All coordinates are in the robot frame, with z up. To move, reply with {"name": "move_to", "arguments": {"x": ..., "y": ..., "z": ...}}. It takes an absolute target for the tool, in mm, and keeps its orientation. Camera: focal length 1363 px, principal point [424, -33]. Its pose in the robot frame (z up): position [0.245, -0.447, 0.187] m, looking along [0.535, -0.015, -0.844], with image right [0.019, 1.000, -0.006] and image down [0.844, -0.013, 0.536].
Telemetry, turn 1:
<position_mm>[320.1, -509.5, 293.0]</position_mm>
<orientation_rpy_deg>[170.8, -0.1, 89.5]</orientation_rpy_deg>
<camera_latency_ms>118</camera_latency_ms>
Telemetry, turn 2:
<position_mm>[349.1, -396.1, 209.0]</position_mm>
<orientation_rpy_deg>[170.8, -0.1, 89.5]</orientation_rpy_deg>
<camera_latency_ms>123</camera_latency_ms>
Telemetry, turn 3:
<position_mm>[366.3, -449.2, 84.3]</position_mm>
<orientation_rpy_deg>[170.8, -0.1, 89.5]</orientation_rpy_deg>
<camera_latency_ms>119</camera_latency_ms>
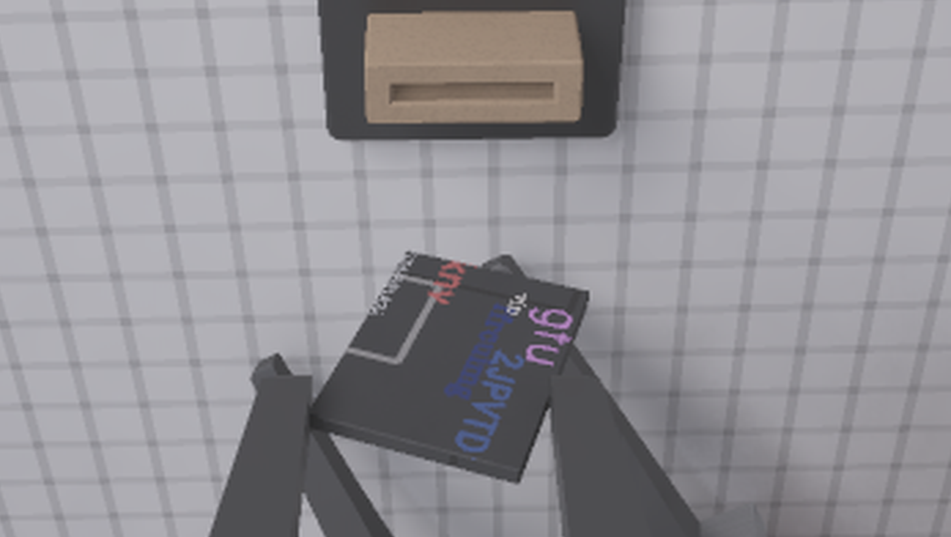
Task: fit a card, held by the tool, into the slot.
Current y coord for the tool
-449.2 mm
